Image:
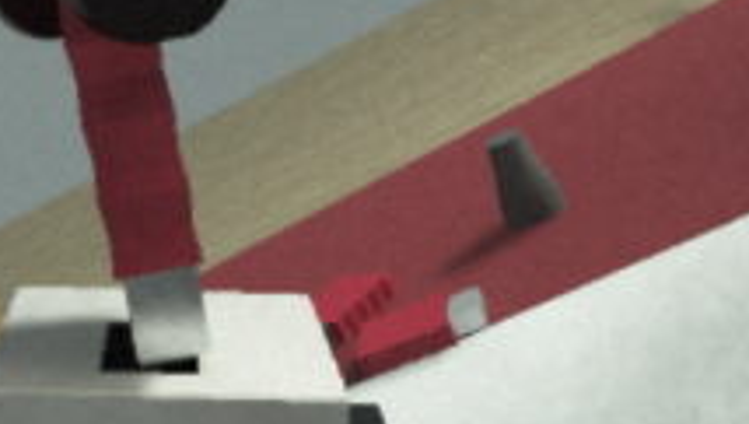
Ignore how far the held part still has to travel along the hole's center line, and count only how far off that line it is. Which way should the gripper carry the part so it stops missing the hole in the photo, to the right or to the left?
It should carry it to the left.
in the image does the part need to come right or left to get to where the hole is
left
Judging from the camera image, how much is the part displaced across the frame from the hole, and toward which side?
1.9 mm toward the right
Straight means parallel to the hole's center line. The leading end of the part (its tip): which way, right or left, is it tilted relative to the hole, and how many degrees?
Right, 13°
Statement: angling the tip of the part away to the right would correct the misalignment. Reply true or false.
false
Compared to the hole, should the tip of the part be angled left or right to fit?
Left.
